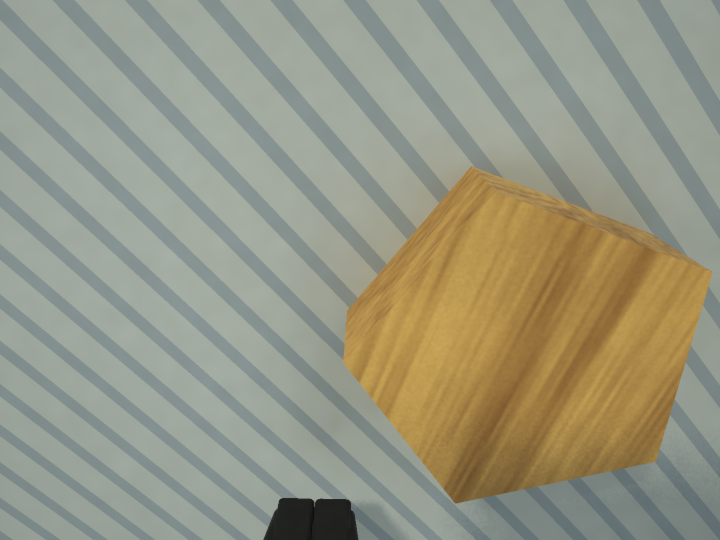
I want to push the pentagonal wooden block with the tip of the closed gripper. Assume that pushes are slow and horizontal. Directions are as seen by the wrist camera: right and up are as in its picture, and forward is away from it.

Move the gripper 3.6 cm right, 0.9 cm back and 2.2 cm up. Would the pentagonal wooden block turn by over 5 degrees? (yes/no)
yes

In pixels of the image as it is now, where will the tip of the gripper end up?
[474, 434]

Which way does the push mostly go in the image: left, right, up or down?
right

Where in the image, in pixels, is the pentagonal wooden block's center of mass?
[515, 340]

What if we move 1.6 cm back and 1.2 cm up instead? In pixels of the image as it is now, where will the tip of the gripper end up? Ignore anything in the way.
[308, 489]
